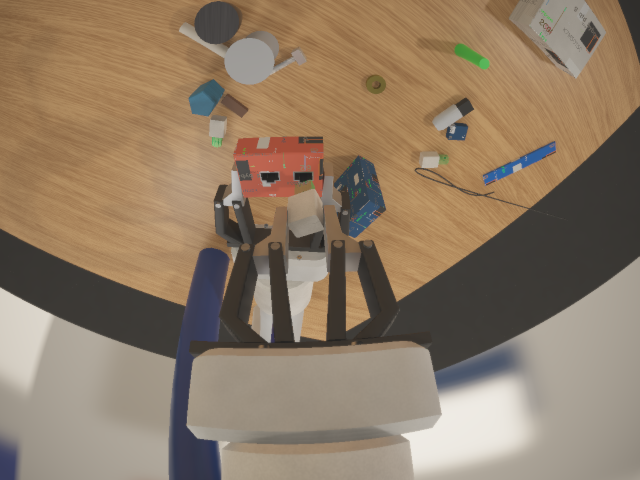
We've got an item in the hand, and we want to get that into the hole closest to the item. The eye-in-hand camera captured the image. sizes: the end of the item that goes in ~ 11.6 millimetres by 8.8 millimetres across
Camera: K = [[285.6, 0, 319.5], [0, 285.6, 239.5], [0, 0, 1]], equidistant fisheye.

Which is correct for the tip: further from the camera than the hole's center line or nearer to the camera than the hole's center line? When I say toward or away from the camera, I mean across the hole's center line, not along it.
Further

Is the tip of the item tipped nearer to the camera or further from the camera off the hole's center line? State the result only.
Further

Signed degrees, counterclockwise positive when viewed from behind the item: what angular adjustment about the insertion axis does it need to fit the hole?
-22
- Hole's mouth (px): (303, 176)
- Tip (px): (304, 185)
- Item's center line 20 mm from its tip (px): (305, 205)
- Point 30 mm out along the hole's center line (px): (301, 209)
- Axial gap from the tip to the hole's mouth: 6 mm
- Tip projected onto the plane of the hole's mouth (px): (305, 179)
